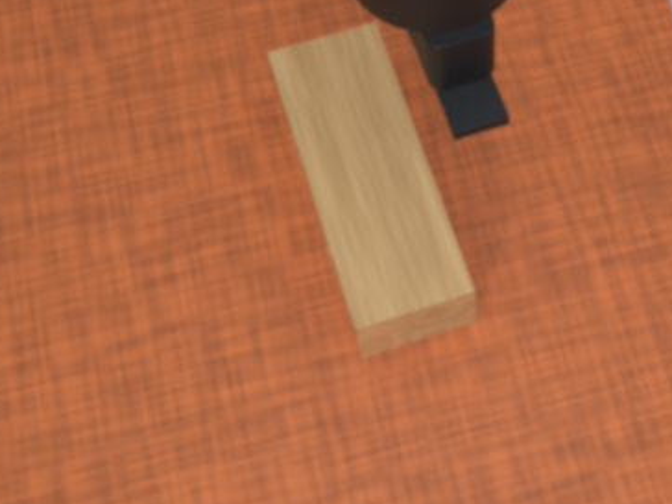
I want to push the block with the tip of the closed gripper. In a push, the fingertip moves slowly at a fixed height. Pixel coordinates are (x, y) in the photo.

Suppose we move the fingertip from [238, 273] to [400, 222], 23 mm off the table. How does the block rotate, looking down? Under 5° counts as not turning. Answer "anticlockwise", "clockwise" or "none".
anticlockwise
